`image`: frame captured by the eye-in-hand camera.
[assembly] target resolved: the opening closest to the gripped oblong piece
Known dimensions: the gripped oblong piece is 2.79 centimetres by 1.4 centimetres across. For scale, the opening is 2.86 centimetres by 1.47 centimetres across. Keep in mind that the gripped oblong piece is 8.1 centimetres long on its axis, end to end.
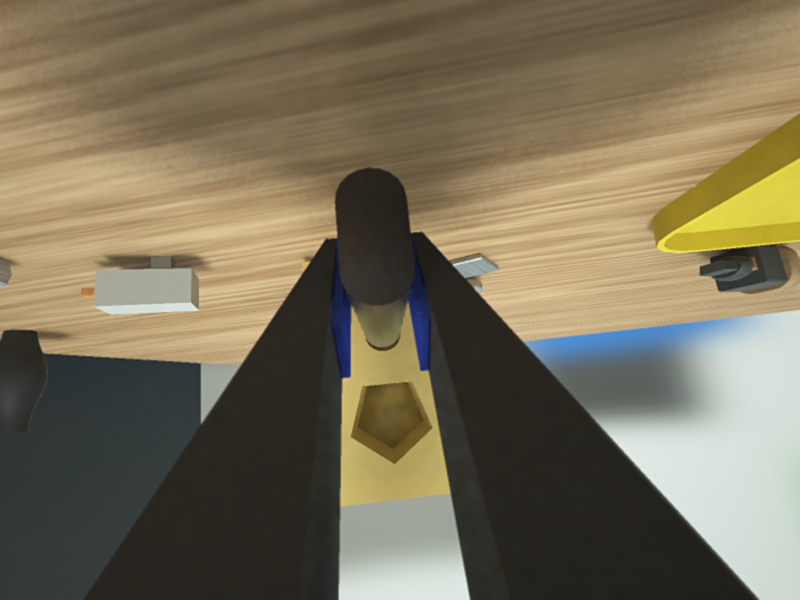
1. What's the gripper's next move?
It's lined up and straight, so push it straight in.
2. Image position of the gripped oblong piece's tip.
(380, 310)
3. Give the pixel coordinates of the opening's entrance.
(381, 316)
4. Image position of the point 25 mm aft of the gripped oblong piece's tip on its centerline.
(379, 296)
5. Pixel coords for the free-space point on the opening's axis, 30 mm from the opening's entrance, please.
(380, 301)
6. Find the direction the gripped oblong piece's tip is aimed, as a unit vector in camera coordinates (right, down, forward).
[-0.03, 0.21, 0.98]
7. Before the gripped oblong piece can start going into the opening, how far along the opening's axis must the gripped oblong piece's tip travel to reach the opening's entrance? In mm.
Hard to tell when looking along the axis: probably 7 to 24 mm. A side view would settle it.
